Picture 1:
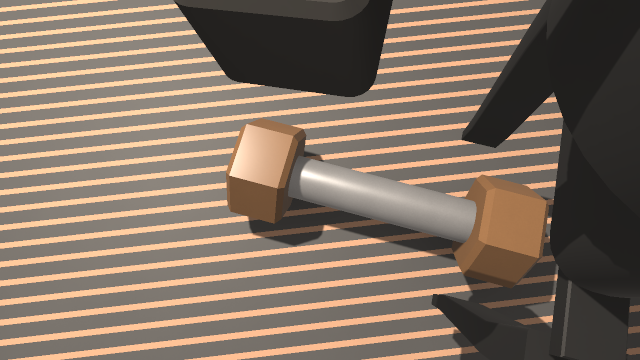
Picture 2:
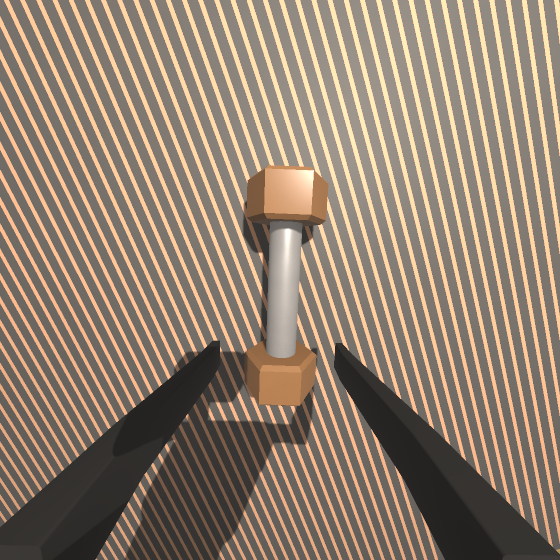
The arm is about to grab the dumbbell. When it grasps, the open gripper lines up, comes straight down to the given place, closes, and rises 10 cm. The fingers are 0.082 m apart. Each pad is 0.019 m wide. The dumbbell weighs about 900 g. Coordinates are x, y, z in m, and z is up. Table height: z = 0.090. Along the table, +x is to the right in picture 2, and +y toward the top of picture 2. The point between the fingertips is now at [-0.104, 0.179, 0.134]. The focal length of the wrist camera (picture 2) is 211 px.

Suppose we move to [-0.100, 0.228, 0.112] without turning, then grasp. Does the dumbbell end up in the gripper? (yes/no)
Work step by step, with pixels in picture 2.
Open fingertips: [231, 280] and [335, 282]
Their height above the table: 0.022 m
Way in: clear.
The fingers overlap it by 0.016 m from their tips.
Width at the pads: 0.023 m
Once gripped, the pads press on it head-on.
Weight: about 900 g
Center of mass: [283, 289], 0.006 m horizontally from the middle of where it's gripped
The pads can hold that.
Answer: yes

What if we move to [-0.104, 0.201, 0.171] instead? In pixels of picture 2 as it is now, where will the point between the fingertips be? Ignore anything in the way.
[276, 350]

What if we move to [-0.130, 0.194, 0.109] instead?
[245, 321]
